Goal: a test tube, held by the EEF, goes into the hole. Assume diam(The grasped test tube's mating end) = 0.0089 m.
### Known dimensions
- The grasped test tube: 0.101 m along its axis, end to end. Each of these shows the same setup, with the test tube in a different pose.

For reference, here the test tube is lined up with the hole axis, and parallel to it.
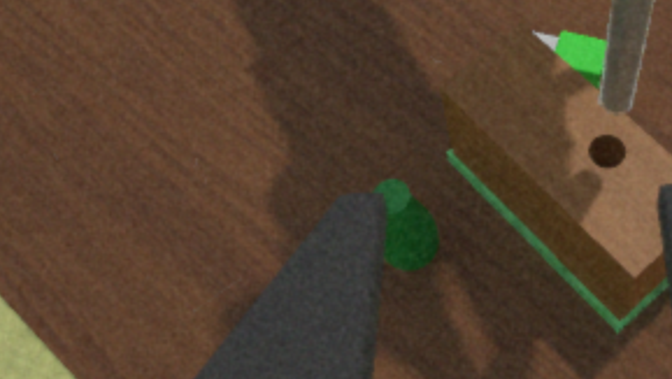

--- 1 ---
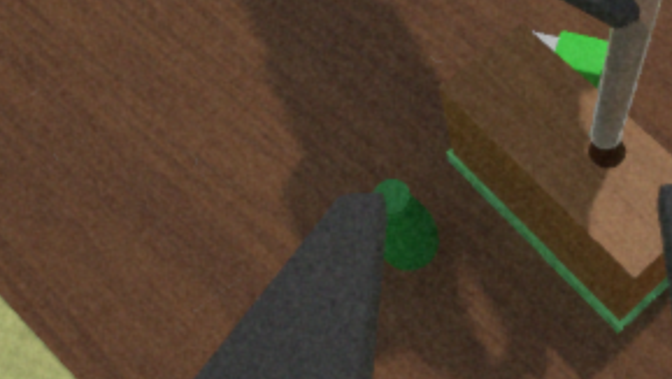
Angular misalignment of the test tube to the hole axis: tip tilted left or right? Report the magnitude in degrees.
2° left
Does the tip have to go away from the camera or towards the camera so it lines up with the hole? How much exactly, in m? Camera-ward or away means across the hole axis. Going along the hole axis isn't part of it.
0.0006 m away
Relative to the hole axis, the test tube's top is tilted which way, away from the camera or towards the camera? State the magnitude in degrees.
2° towards

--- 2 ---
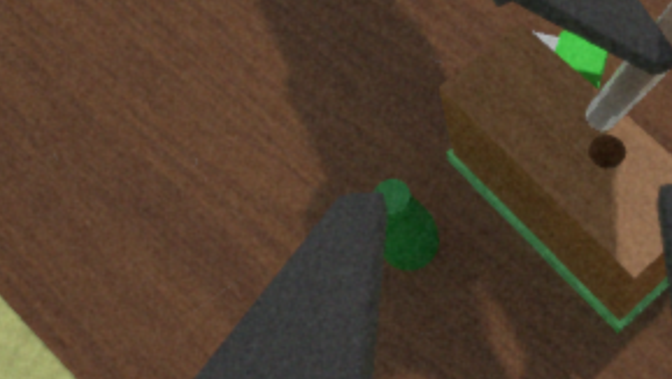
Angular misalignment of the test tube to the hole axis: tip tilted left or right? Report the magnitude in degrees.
10° left
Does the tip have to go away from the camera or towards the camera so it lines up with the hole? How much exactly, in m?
0.0040 m towards
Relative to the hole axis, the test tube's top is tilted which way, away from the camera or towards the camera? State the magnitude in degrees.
13° towards

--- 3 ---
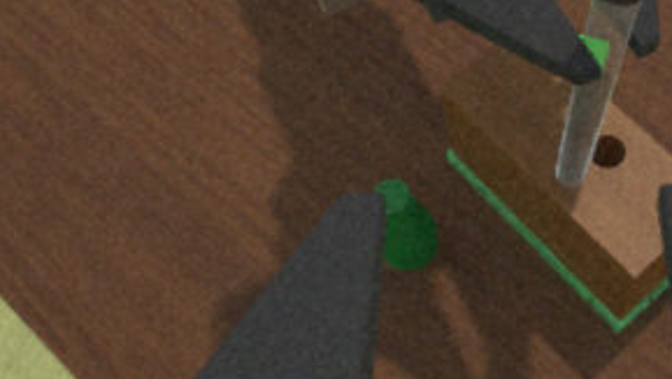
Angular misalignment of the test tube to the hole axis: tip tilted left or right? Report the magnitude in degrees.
4° left
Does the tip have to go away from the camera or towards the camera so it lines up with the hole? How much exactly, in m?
0.0099 m away
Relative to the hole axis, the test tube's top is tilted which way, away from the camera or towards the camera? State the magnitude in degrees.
2° towards

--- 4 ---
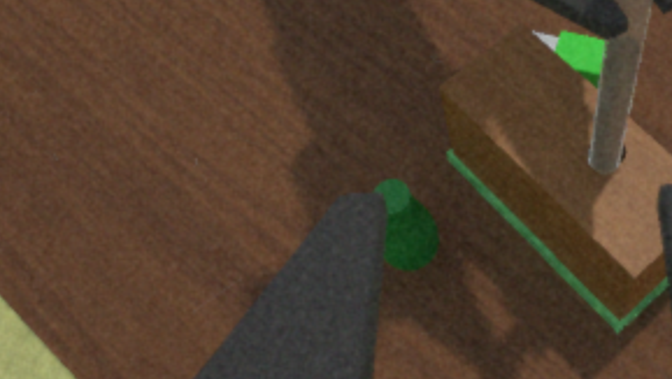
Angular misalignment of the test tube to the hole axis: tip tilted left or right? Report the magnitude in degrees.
0°
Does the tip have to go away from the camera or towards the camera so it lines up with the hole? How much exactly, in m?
0.0037 m away
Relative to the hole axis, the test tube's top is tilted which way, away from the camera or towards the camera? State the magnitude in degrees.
3° away

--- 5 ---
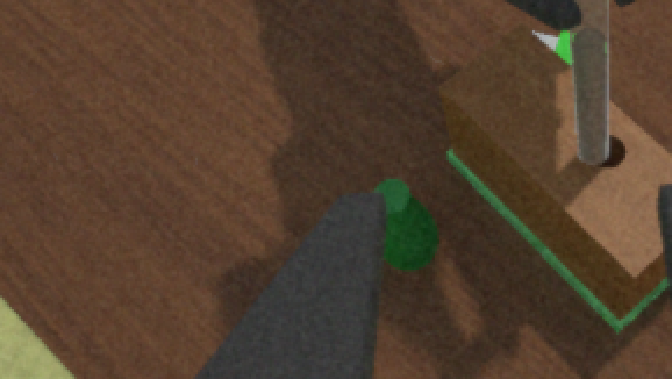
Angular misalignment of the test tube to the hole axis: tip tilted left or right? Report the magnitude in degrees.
4° right
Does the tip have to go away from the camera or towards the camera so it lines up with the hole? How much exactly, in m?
0.0028 m away
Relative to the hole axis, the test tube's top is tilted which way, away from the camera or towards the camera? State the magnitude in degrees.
1° away

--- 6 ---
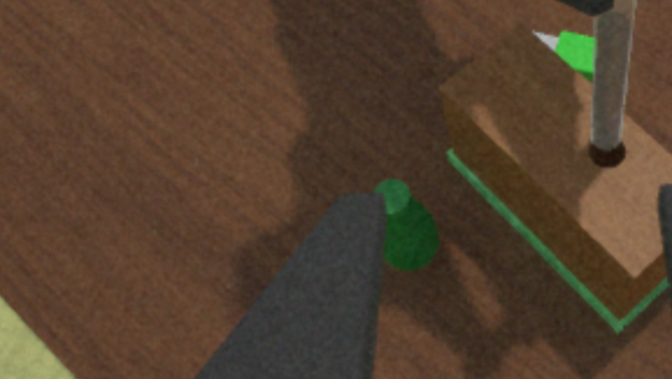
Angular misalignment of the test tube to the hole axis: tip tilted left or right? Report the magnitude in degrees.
2° right
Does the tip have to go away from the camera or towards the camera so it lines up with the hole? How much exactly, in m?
0.0025 m towards
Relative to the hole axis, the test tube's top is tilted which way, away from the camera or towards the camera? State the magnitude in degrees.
0°

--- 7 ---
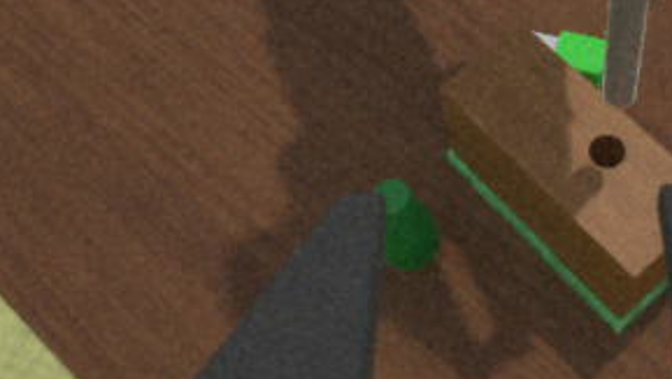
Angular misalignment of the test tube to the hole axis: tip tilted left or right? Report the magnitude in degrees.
2° right
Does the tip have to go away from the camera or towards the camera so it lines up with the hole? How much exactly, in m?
0.0015 m towards
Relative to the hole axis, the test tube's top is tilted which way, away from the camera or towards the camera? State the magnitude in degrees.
5° away
